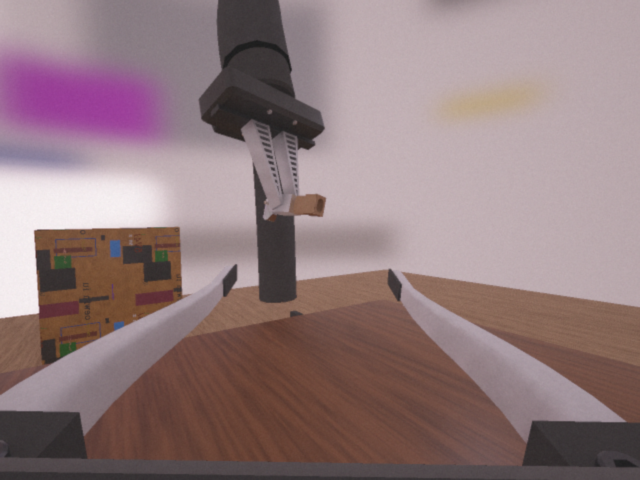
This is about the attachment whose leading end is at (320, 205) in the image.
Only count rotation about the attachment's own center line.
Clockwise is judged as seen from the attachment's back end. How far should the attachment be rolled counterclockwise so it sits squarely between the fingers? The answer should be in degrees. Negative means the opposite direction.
-8

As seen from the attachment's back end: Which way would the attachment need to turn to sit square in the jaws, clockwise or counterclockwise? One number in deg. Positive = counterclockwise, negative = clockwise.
-8
